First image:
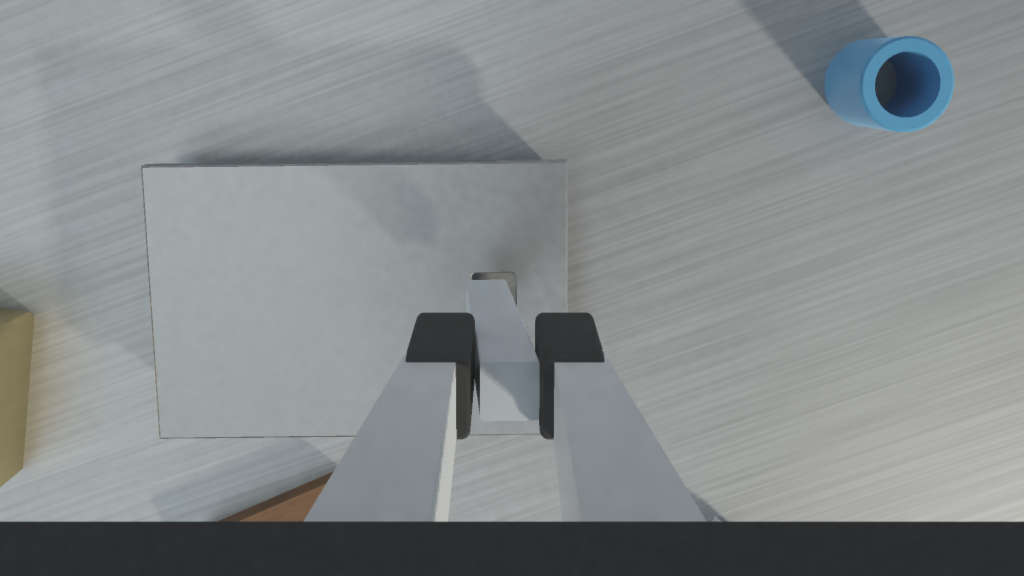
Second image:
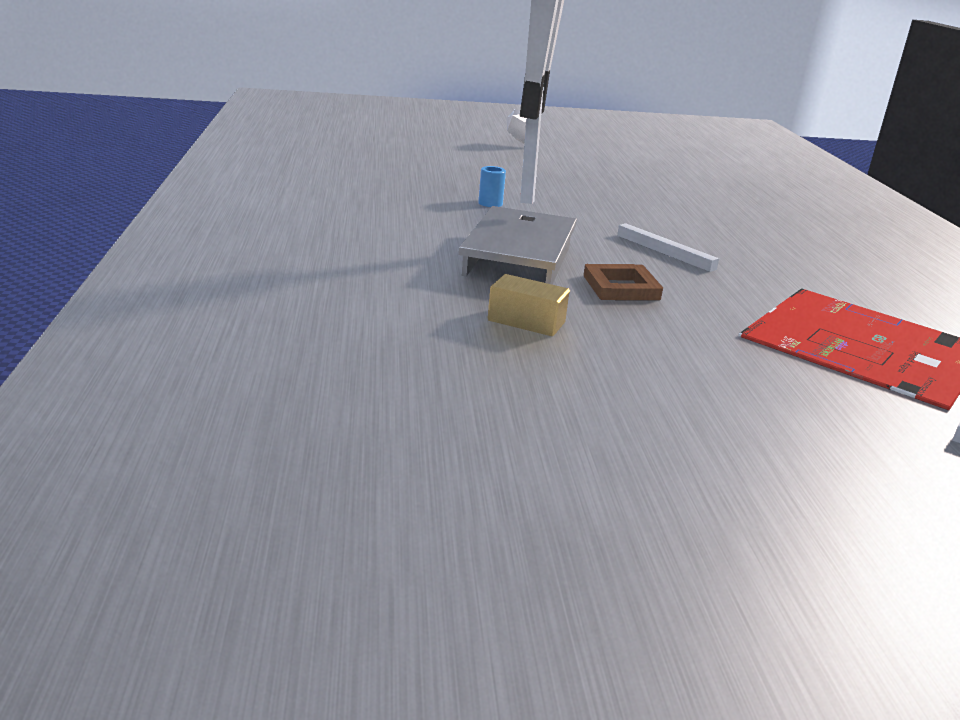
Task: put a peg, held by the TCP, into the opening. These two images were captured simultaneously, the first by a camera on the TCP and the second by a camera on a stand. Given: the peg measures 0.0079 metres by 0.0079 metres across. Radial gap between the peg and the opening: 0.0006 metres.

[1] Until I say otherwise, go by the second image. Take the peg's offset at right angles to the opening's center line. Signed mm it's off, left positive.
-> 1.4 mm
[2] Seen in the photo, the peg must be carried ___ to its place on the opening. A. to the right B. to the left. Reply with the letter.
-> A
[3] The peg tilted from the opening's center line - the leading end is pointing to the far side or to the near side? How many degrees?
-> 4° to the near side
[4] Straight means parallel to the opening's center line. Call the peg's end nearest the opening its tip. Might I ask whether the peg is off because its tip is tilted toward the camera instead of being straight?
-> Yes
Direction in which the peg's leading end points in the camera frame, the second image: [-0.05, 0.91, 0.40]
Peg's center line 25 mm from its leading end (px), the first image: [491, 321]
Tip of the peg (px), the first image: [486, 299]
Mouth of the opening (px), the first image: [493, 294]
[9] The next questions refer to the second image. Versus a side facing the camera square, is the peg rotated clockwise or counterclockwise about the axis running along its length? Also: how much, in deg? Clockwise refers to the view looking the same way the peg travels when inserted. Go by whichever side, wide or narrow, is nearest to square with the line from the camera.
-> Unclear from this view: probably between 39° clockwise and 1° clockwise. A closer look or another angle would help.
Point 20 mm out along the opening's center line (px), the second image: [530, 188]
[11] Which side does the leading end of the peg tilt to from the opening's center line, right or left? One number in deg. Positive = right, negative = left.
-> 2
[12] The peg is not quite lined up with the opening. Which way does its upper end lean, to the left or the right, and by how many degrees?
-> To the left, 2°
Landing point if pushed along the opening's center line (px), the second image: [525, 218]
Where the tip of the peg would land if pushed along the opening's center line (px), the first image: [487, 289]
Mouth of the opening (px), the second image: [527, 218]
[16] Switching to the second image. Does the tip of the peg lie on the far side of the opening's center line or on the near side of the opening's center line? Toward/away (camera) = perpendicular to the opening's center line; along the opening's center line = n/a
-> Near side
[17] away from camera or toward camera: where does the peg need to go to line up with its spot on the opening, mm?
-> away from camera, 1.1 mm
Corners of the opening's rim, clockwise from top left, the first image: [471, 273], [515, 272], [515, 316], [472, 316]
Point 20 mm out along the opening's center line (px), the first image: [492, 314]
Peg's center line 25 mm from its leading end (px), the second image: [530, 163]
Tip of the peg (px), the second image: [527, 202]
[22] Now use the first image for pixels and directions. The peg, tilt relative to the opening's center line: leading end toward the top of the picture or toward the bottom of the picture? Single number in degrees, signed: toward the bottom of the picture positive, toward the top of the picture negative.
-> 2
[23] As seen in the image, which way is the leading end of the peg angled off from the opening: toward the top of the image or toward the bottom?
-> bottom
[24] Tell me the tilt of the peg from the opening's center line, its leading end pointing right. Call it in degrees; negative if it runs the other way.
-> -3
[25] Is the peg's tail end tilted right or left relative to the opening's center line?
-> Right
